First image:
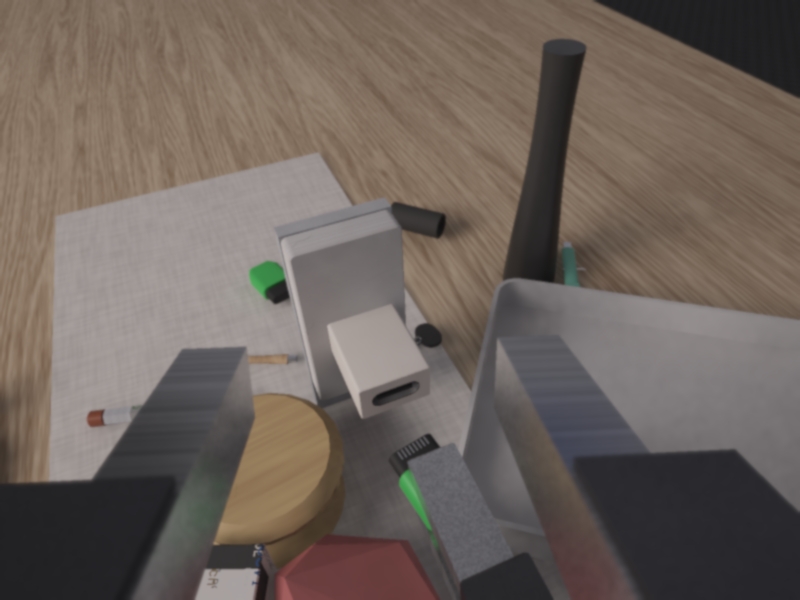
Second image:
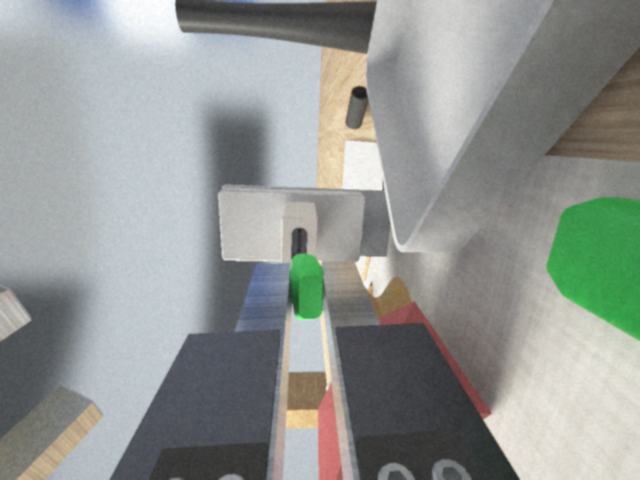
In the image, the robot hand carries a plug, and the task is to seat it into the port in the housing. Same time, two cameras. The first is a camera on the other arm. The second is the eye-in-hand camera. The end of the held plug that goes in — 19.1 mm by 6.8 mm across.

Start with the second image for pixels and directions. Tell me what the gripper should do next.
Swing the plug's back end 5 degrees to the left and 10 degrees away from the viewer, pivoting on its tip. Move the plug 0.0014 m to the left and 0.0044 m toward the viewer. Then guide it straight in.
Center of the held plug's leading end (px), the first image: (409, 447)
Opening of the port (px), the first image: (396, 393)
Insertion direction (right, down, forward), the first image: [-0.38, -0.63, 0.67]
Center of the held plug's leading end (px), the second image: (301, 273)
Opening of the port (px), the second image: (299, 246)
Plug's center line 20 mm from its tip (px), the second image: (306, 286)
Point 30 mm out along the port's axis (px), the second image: (298, 269)
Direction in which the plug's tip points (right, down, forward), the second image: [-0.15, -0.15, 0.98]
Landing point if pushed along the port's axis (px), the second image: (301, 254)
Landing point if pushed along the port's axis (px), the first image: (386, 399)
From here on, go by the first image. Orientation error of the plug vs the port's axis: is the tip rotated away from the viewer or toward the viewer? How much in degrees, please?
7 degrees toward
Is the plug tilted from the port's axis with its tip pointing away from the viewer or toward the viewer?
Toward
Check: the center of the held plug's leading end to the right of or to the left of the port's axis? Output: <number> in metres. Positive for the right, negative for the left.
-0.0046
